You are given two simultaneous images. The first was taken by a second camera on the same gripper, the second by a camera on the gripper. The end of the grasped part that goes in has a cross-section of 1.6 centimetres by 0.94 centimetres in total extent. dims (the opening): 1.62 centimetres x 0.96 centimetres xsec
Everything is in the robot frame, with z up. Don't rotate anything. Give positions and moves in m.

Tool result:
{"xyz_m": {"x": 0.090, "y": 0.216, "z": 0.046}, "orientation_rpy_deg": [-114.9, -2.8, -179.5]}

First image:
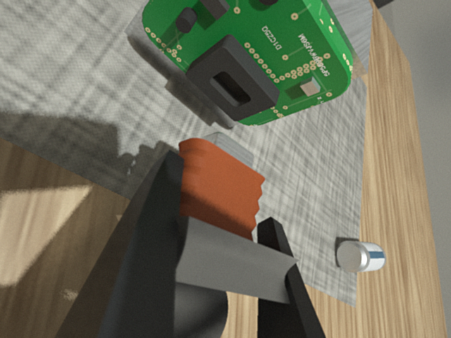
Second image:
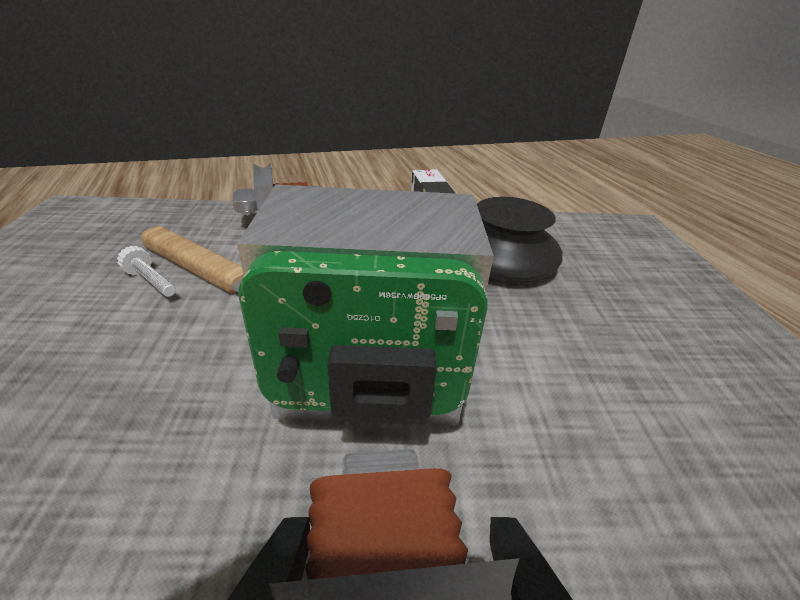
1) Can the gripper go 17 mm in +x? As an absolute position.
{"x": 0.107, "y": 0.216, "z": 0.046}
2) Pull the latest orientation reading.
[-114.9, -2.8, -179.5]
